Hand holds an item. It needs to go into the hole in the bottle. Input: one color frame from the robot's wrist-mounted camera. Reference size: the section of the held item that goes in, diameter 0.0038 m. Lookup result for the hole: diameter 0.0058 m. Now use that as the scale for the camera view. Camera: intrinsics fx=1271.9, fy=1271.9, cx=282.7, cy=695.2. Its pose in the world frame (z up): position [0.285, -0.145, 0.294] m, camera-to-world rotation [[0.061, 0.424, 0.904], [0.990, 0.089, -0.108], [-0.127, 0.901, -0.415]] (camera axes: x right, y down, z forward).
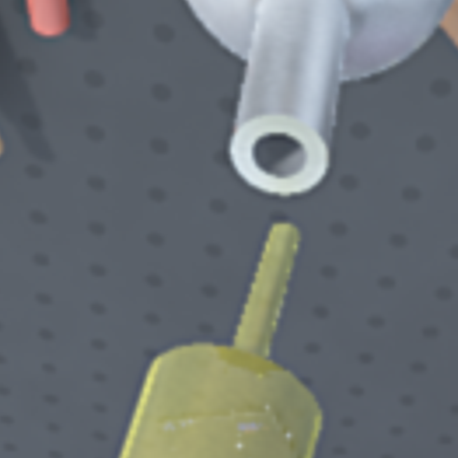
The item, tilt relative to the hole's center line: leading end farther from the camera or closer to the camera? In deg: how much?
Closer, 4°
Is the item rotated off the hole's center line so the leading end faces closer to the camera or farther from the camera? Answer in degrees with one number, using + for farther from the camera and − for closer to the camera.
-4
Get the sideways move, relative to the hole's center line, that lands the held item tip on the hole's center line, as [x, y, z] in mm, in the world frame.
[-10.2, -0.1, 0.0]
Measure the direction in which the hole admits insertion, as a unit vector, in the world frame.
[0.00, 0.00, -1.00]
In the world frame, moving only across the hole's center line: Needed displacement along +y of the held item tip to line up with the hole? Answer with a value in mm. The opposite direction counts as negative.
-0.1
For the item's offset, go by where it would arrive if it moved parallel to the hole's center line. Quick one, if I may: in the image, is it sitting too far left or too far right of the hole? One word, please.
right
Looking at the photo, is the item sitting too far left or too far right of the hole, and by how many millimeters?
Too far right, 2.1 mm
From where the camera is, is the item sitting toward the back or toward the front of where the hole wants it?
back
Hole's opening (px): [279, 155]
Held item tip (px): [285, 233]
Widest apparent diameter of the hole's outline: 57 px
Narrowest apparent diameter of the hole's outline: 44 px
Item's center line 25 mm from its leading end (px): [228, 421]
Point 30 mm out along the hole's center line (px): [238, 389]
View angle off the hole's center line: 43°
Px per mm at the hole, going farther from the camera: 7.7
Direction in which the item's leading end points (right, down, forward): [0.24, -0.91, 0.35]
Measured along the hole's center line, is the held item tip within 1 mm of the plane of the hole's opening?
Yes
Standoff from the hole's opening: 0.3 mm
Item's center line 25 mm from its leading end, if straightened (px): [255, 417]
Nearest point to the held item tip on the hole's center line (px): [278, 157]
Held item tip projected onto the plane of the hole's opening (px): [286, 230]
